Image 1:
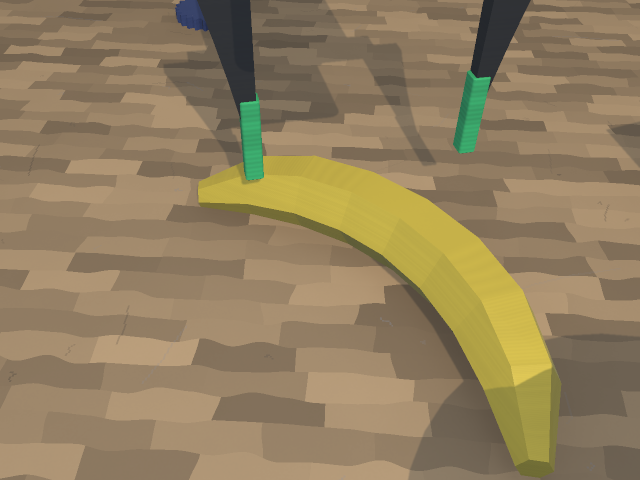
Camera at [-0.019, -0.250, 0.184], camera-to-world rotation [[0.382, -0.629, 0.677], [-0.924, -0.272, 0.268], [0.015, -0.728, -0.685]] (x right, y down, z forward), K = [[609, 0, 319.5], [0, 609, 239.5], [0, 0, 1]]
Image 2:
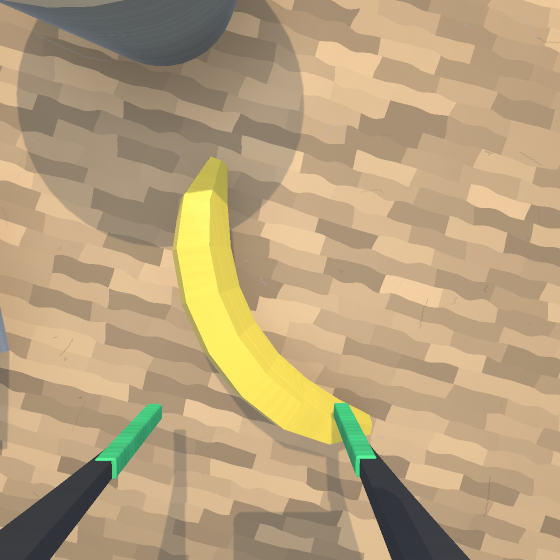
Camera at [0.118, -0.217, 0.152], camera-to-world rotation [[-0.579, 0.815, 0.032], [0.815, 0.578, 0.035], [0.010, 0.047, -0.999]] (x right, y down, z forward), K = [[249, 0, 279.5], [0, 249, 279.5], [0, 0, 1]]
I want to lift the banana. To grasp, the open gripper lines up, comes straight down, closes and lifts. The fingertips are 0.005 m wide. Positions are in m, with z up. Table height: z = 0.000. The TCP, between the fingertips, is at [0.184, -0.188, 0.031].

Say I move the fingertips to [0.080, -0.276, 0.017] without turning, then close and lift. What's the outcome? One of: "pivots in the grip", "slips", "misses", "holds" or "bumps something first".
misses
